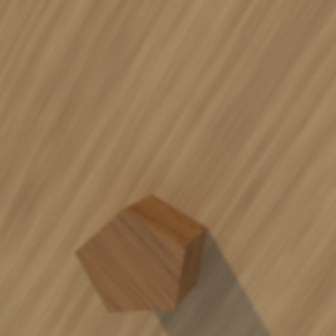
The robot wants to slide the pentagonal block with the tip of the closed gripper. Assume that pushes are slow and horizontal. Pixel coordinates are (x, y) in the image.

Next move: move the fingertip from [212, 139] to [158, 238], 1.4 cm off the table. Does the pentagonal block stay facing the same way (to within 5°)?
Yes.
